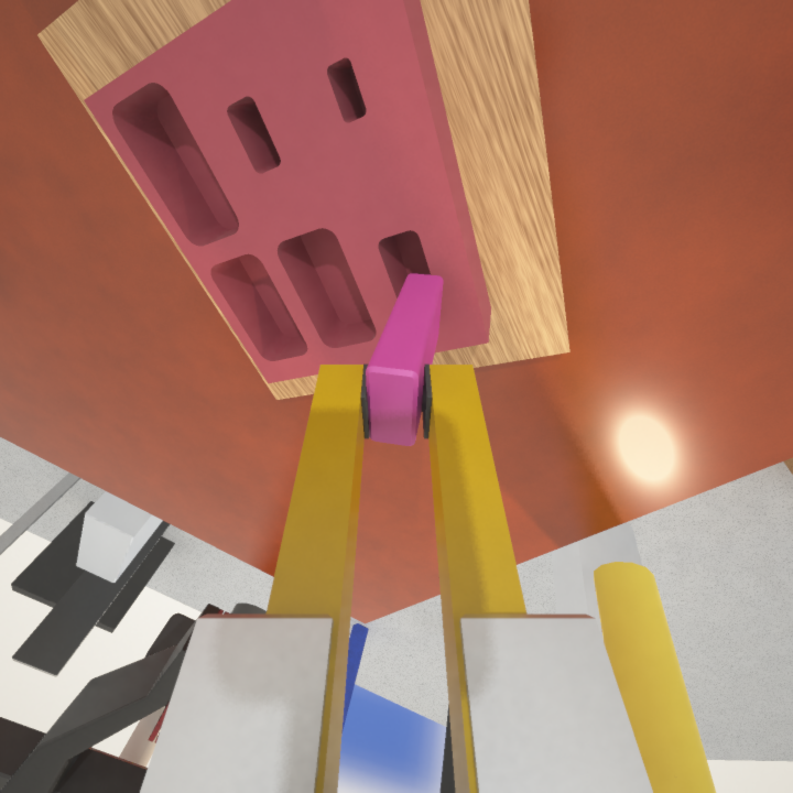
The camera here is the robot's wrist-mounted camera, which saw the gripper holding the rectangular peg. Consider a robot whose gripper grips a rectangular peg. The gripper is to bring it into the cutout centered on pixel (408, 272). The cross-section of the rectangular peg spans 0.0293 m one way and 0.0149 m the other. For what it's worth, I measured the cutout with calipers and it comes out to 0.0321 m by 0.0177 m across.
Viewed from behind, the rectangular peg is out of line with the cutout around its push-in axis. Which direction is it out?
Clockwise

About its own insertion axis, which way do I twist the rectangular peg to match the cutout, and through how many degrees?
Counterclockwise, through 21 degrees.

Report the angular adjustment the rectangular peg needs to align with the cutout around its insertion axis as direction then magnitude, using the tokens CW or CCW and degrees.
CCW 21

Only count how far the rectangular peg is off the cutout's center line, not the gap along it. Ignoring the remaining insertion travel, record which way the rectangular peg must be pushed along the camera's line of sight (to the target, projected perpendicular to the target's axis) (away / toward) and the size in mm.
Toward, 8.8 mm

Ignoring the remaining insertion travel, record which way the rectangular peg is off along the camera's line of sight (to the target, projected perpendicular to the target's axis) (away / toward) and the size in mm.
Away, 8.8 mm

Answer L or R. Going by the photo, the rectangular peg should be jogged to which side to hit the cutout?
L

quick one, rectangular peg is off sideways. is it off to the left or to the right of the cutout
to the right
